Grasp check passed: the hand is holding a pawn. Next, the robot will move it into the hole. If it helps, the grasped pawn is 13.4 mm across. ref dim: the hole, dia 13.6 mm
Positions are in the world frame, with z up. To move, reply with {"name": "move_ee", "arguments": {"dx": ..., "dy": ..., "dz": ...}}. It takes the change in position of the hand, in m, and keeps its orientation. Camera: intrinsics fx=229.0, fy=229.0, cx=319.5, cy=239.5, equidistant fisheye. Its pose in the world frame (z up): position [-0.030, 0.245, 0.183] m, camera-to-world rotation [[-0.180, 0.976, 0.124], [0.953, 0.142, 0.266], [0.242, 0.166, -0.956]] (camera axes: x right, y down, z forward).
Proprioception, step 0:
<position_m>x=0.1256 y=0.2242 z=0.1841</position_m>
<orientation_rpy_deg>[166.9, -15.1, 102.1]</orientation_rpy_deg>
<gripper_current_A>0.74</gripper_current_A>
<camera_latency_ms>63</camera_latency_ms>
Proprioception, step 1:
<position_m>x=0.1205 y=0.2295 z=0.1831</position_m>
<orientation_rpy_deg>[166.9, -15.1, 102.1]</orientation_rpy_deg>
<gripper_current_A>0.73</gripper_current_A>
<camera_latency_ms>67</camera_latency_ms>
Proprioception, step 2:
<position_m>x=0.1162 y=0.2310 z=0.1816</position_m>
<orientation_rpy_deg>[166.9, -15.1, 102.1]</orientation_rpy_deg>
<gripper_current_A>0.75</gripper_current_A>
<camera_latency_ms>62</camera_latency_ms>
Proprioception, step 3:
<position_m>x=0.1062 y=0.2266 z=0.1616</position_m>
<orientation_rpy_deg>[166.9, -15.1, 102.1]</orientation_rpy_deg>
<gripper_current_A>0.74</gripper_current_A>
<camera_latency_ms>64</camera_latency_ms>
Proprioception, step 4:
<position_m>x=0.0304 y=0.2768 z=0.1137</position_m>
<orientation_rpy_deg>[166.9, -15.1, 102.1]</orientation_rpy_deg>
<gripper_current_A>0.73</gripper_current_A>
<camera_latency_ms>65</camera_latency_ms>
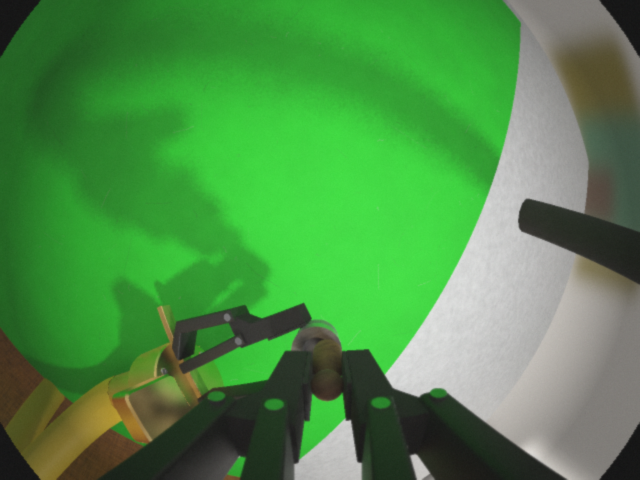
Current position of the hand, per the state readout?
x=0.0304 y=0.2768 z=0.1137

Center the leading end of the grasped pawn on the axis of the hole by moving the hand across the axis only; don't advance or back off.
{"name": "move_ee", "arguments": {"dx": 0.0009, "dy": -0.0050, "dz": -0.0014}}
